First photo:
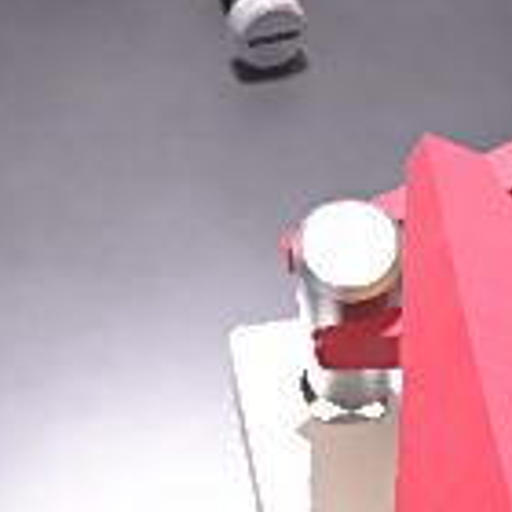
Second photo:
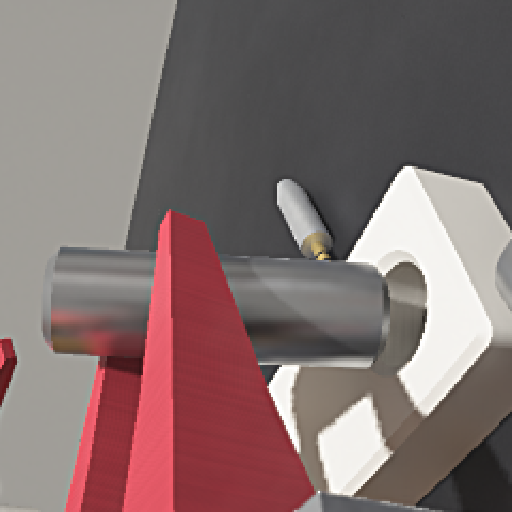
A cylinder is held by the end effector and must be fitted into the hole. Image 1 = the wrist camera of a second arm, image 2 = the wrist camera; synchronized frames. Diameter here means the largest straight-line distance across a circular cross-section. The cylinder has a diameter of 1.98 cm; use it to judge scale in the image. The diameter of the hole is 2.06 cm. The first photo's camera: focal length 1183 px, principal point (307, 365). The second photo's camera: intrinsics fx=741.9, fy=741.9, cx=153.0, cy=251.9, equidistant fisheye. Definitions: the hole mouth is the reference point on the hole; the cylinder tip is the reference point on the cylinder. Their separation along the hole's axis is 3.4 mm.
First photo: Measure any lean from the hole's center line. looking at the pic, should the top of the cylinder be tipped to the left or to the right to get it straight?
right
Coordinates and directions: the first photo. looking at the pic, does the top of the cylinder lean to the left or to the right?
left
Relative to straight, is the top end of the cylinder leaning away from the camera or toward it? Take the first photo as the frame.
It leans 15 degrees toward the camera.
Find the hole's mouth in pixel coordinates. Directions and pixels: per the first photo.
(346, 380)
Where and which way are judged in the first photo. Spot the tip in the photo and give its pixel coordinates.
(352, 370)
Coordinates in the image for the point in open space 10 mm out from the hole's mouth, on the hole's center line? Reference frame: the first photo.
(348, 354)
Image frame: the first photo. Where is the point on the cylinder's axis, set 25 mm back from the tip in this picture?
(351, 326)
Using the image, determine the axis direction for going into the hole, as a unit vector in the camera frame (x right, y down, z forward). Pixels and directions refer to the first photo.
[-0.03, 0.59, 0.81]
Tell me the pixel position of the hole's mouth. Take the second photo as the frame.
(390, 313)
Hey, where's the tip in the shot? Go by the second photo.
(377, 315)
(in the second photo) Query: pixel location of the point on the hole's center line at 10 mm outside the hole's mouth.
(346, 307)
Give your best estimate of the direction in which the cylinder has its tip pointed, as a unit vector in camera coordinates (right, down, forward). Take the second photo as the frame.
[1.00, 0.05, -0.01]
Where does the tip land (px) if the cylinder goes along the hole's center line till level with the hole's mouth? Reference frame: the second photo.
(392, 317)
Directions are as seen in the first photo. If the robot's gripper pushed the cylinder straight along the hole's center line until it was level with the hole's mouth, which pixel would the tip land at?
(351, 379)
